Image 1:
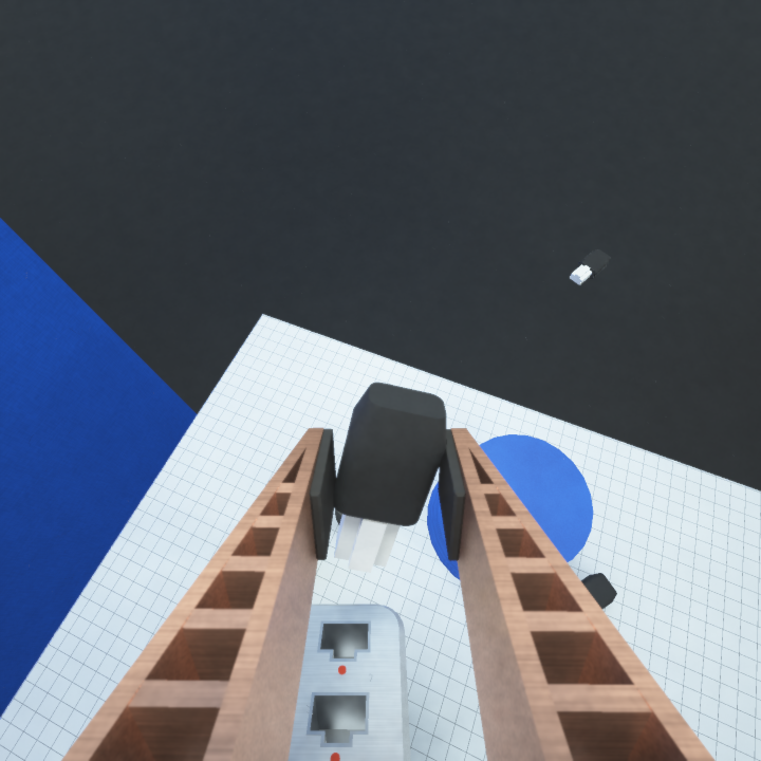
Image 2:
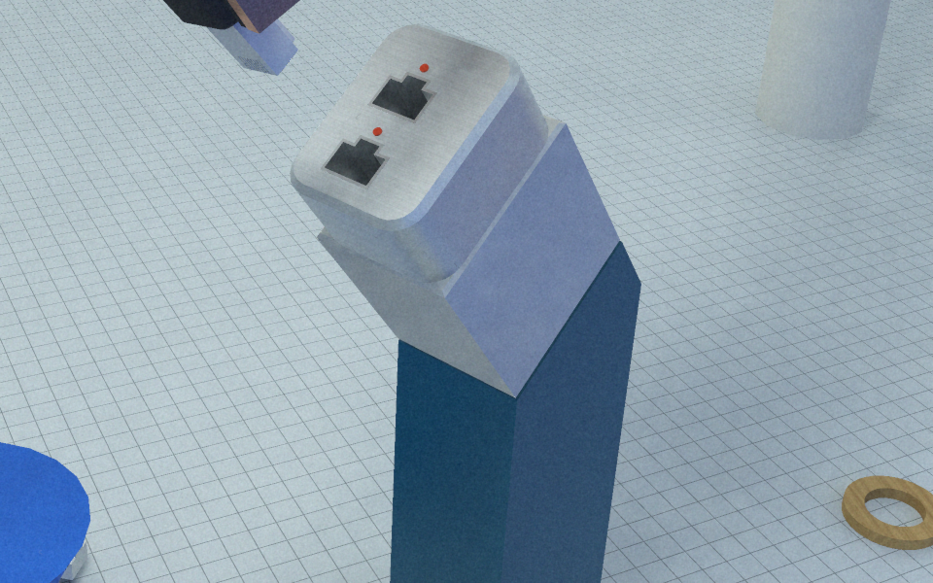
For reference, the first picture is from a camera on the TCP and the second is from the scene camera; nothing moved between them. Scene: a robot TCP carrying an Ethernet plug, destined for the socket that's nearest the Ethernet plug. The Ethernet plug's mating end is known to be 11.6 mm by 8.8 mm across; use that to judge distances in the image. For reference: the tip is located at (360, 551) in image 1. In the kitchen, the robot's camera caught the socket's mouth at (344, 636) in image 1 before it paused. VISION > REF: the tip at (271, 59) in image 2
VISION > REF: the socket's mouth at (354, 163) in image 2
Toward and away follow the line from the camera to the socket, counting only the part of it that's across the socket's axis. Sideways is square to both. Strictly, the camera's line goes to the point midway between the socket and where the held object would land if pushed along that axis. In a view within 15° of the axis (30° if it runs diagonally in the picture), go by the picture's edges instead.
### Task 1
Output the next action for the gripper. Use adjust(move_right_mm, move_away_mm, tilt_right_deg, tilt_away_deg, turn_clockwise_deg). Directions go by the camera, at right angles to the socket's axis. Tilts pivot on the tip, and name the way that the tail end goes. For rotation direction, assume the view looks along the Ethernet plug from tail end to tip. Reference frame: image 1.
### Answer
adjust(-4.9, 1.1, -14, 2, -1)
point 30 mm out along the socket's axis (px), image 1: (339, 554)
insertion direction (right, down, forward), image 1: [0.01, 0.89, 0.46]
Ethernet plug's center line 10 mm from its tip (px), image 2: (239, 23)
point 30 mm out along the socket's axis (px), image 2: (292, 74)
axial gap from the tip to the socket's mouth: 31.8 mm
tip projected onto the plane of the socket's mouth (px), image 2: (338, 154)
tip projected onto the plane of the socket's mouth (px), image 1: (364, 638)
